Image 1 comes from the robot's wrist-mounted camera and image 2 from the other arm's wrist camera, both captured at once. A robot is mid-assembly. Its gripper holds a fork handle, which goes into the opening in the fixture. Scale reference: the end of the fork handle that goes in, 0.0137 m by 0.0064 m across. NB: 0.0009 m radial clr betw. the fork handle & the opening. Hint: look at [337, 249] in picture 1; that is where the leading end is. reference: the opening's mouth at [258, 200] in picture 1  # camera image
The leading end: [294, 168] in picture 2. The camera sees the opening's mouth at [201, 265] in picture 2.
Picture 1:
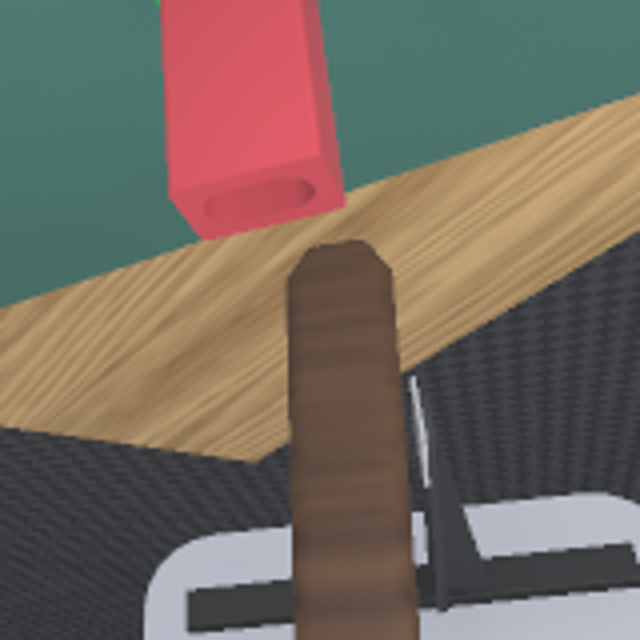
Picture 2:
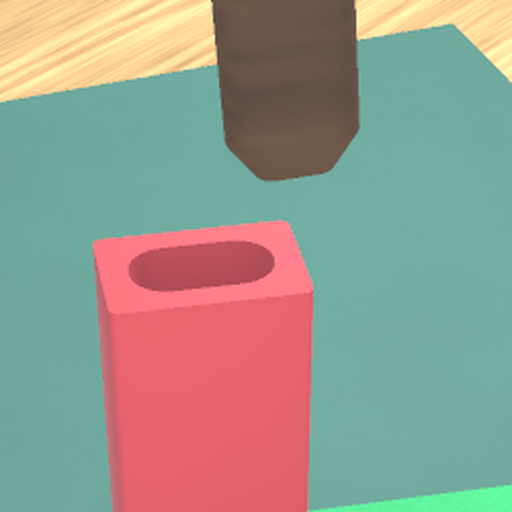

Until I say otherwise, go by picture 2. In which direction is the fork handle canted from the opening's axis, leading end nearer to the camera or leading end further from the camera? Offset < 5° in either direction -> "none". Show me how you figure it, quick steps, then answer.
If it were straight, the fork handle would be seen about 60° from end-on
It's seen about 59° from end-on
Its rear end leans 60 - 59 = 1° nearer to the camera, so its leading end points further from the camera
=> none

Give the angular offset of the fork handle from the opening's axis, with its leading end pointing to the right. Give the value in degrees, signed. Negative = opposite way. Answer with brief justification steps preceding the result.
Leading end at [294, 168]
10 mm back along its center line: [288, 77]
If it were straight, that would be at [296, 76]
The difference has a component of 7.4 px to the left
At about 10.25 px/mm, that's 7.4 / 10.25 = 0.7 mm
Its rear end leans asin(0.7 / 10) = 4° that way, so its leading end points to the right
=> 4

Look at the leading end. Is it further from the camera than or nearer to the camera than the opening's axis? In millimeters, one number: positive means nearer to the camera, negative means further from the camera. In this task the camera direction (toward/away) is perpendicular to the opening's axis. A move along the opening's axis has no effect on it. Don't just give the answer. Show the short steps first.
Picture 2: leading end at [294, 168], opening at [201, 265]
Picture 1: leading end at [337, 249], opening at [258, 200]
Let g be the gap along the axis, d the offset away from picture 2's camera, and s the offset to the right in picture 2
s ≈ 9.6 mm
In picture 2 it looks 9.5 mm out along the axis: 0.84 g + 0.55 d - 0.02 s = 9.5
In picture 1 it looks 7.2 mm out along the axis: 0.84 g - 0.54 d - 0.04 s = 7.2
Solving: g = 10.3 mm, d = 1.9 mm
=> -1.9

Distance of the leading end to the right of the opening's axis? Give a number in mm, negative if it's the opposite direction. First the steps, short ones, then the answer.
Leading end at [294, 168], opening at [201, 265]
Gap along the axis ≈ 10.3 mm
Pushed straight in, it lands at [293, 254]
Its miss has a component of 91.6 px to the right
Scale that way ≈ 9.51 px/mm
Offset = 91.6 / 9.51 = 9.6 mm
=> 9.6
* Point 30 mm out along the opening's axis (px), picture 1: [278, 407]
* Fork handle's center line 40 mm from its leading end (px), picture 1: [353, 567]
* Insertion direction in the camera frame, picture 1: [-0.07, -0.86, 0.51]
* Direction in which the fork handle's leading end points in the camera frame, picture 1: [0.00, -0.87, 0.49]
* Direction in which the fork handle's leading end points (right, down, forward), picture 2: [0.07, 0.71, 0.70]
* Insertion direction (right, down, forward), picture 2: [0.00, 0.73, 0.69]
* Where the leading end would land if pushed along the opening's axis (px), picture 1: [328, 183]

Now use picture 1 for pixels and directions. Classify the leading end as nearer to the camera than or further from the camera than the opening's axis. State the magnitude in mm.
Nearer, 2.3 mm

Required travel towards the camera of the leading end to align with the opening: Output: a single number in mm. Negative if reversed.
-2.3
